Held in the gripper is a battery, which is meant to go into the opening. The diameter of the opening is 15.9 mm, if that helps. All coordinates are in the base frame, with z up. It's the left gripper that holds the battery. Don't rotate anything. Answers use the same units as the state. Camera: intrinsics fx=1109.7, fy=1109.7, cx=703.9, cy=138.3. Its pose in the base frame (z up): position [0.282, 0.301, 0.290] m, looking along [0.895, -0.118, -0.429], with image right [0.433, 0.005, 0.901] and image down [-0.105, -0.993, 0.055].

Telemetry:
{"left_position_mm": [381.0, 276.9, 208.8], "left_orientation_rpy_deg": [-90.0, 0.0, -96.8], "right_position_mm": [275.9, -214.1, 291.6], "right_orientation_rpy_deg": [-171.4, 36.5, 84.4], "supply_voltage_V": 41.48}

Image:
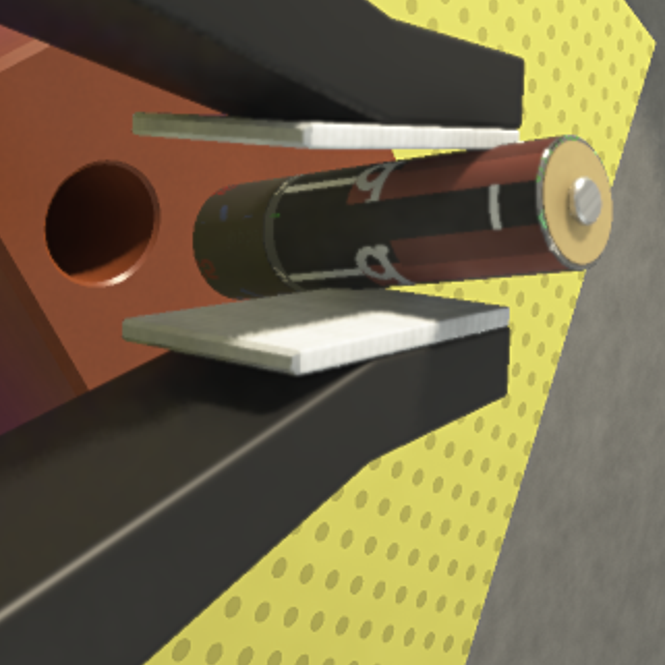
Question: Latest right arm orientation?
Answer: [-171.4, 36.5, 84.4]
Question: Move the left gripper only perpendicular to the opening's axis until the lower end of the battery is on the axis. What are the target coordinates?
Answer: [381.5, 276.9, 208.8]
